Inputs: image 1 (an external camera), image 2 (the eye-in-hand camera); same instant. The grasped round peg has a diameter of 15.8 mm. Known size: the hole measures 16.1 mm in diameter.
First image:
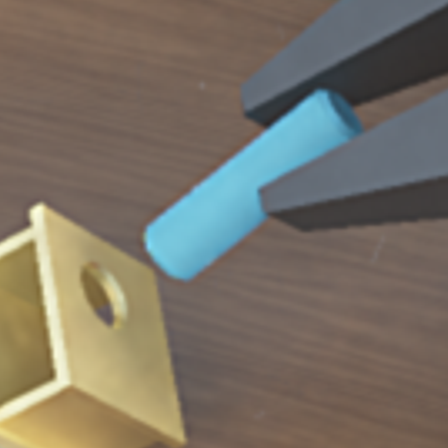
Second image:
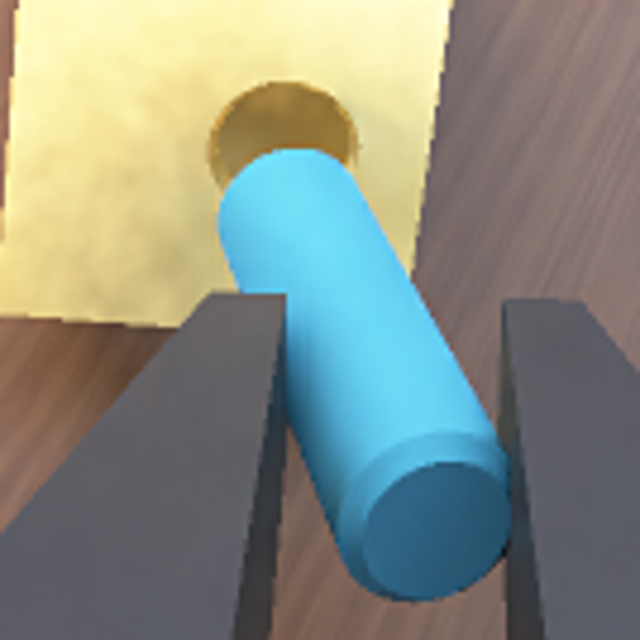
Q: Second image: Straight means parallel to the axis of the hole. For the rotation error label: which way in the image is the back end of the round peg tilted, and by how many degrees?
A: Right, 11.0°
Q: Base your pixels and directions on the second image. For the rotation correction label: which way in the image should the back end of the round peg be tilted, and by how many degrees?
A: Left, 11.0°
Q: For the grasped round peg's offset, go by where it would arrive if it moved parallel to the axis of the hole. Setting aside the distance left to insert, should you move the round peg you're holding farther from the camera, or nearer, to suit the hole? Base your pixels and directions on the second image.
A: Farther
